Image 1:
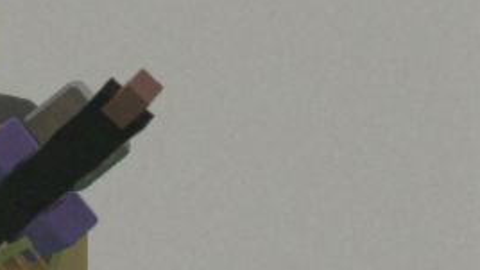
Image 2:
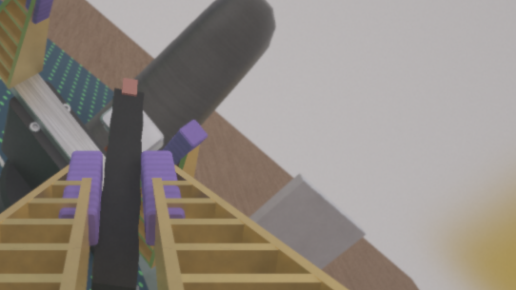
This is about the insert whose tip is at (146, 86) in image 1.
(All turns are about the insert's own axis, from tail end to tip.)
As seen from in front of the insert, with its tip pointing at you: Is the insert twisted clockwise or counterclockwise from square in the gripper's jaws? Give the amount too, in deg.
8 degrees counterclockwise

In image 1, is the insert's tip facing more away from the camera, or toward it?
toward

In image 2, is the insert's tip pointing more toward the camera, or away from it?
away
